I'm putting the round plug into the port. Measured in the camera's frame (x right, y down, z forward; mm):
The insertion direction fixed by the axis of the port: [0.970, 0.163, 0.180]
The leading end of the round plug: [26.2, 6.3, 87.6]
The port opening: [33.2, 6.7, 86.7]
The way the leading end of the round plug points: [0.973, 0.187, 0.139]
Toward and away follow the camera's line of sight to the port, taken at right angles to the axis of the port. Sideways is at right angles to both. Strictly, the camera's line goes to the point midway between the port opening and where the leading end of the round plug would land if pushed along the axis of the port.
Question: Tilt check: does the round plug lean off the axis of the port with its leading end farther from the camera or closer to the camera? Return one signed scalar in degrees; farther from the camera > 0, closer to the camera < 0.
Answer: -2
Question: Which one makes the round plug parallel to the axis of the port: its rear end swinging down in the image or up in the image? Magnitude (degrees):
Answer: 1° down
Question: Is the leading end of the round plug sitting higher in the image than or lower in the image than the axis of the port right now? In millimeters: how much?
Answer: 1 mm lower
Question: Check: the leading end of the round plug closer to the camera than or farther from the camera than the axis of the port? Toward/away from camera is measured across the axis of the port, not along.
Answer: Farther
